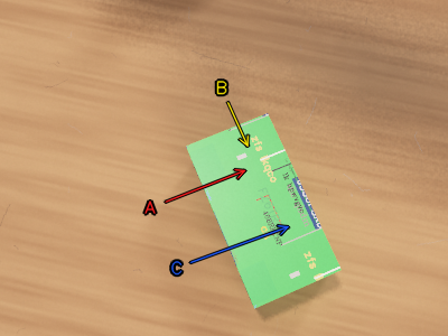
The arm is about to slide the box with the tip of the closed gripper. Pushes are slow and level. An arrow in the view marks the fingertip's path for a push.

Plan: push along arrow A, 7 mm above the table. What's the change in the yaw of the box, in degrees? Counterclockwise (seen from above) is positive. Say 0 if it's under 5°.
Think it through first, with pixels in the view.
The push goes from [165, 201] to [244, 170].
In the view, it goes mostly right.
The center of mass is at [260, 211].
The push's line passes above the center of mass.
Pushing right, above the center of mass, turns it clockwise.
Answer: -37
